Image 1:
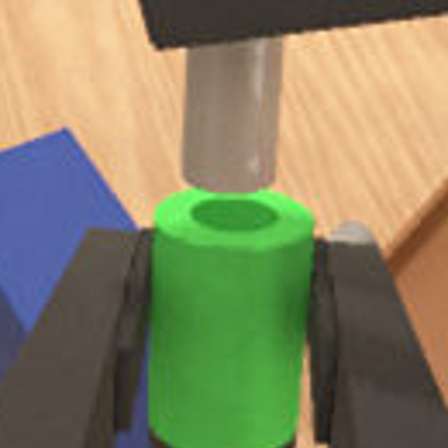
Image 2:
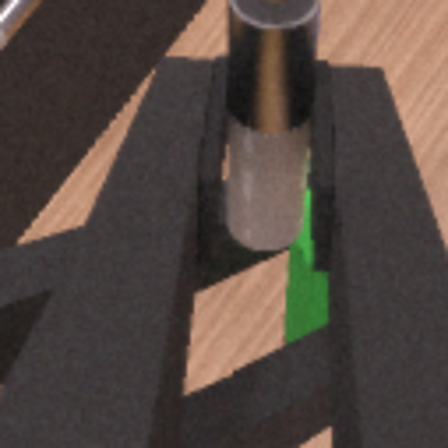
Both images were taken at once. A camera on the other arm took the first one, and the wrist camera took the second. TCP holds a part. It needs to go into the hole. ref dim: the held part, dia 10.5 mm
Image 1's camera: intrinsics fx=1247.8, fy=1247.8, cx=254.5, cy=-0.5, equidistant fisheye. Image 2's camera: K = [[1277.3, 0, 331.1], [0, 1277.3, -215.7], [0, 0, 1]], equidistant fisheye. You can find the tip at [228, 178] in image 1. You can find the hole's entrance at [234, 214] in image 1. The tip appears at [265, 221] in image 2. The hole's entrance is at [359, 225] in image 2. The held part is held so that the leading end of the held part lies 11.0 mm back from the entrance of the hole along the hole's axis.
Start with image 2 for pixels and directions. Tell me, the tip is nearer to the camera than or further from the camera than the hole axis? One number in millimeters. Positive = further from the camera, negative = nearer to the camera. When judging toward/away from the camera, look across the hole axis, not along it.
-8.7
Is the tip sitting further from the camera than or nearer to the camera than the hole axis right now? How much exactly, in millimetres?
nearer, 8.7 mm
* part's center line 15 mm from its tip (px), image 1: [235, 46]
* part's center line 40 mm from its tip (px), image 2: [273, 17]
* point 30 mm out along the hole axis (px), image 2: [376, 92]
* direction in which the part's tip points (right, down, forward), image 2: [-0.06, 0.82, 0.57]
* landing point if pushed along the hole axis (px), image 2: [263, 265]
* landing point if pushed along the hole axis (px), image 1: [223, 268]
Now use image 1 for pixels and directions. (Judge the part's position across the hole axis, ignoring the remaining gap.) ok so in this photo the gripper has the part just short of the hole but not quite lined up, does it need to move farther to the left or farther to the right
farther to the right
